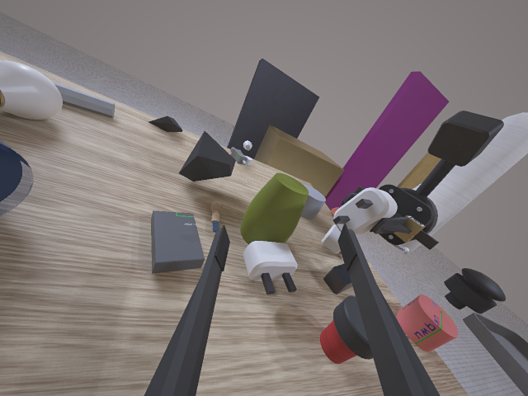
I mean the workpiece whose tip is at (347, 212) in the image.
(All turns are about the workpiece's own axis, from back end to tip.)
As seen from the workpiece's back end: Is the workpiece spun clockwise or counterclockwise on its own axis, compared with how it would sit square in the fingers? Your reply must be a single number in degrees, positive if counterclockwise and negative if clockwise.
15

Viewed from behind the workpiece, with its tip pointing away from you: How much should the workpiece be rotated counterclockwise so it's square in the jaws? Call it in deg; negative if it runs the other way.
-15

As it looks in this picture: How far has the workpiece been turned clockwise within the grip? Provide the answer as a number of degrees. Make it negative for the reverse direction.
15

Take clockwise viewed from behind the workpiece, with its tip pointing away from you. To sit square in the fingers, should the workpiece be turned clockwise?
Yes
